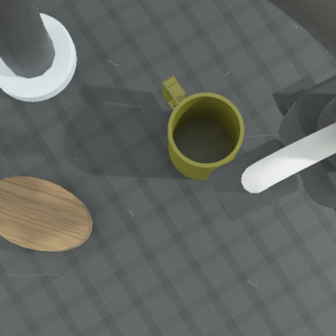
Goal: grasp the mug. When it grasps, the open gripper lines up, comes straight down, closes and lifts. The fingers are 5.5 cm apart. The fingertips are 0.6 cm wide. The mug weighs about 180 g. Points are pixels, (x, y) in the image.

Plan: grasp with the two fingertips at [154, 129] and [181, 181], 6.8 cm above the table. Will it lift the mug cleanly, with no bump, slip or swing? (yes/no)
no
